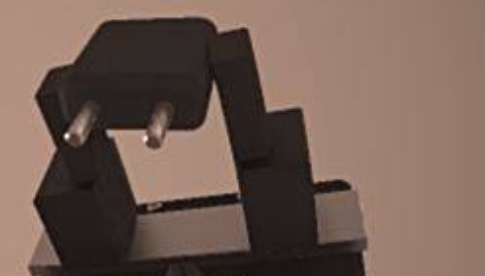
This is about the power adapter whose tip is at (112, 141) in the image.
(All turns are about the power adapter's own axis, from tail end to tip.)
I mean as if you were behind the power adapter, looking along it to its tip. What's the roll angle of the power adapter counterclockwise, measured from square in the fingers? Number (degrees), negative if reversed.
10
